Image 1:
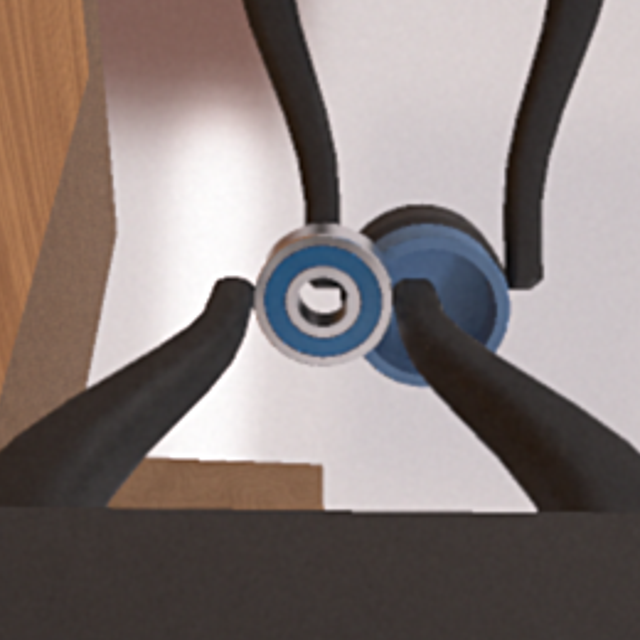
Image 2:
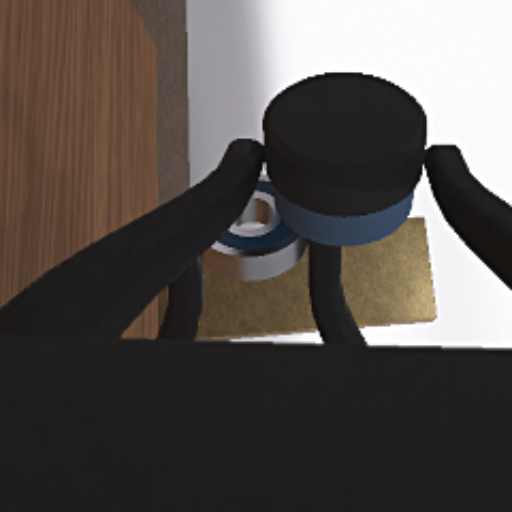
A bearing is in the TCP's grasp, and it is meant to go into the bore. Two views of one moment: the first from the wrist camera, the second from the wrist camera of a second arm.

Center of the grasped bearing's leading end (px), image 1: [324, 288]
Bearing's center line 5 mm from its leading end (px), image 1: [323, 296]
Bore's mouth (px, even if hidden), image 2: [343, 196]
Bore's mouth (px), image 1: [429, 314]
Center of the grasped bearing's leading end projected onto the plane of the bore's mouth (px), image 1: [324, 287]
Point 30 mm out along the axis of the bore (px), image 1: [451, 373]
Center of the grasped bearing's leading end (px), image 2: [251, 213]
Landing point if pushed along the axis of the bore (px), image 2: [250, 210]
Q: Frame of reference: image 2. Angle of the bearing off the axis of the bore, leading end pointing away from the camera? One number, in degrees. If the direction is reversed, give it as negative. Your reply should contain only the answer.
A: -1
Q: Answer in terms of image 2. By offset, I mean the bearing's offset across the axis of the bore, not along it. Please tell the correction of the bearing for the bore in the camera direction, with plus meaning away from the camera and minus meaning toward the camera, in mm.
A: +3.6 mm
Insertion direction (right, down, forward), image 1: [0.00, -0.31, 0.95]
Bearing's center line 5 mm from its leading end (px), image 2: [251, 228]
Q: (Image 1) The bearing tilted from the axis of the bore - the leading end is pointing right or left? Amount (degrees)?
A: Right, 2 degrees
